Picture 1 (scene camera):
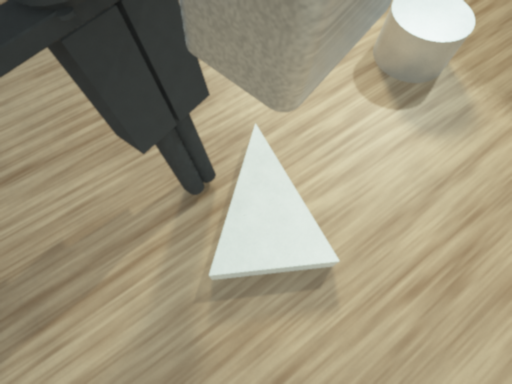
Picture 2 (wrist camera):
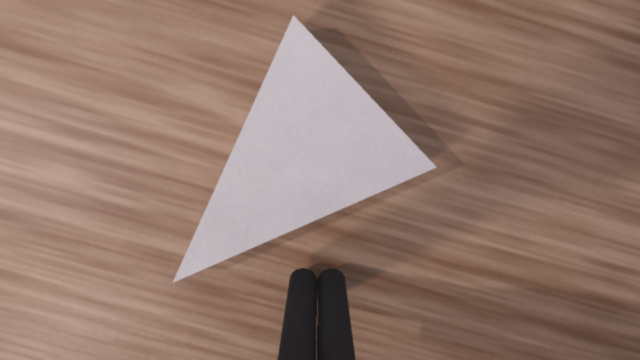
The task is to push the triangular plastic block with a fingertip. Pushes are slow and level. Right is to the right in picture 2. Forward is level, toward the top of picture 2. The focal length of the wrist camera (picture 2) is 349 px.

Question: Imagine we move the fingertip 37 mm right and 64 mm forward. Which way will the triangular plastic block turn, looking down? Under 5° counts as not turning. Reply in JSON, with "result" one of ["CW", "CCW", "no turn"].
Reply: {"result": "CCW"}

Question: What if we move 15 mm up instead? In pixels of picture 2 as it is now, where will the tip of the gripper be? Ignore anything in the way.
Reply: (317, 301)
